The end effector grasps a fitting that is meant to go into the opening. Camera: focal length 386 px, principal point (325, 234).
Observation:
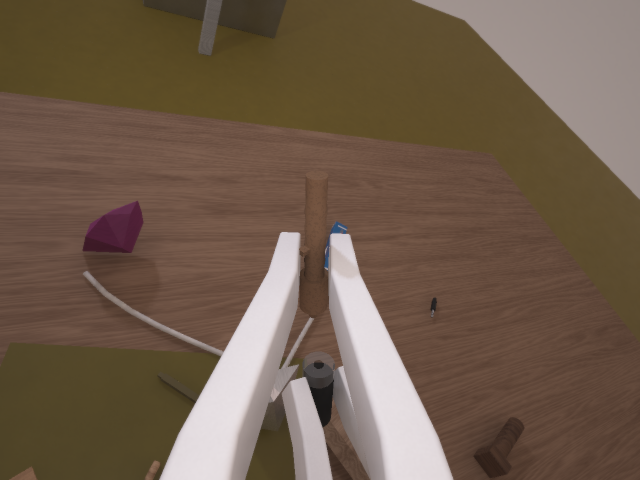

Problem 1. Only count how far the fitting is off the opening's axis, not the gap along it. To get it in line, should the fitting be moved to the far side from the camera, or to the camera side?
To the camera side, 4 mm.

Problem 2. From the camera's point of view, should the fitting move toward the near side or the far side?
Toward the near side.

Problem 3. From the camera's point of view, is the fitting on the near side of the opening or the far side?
The far side.

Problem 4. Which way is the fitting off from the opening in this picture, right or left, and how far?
Left, 3 mm

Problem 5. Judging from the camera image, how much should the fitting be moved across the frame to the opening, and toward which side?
3 mm toward the right
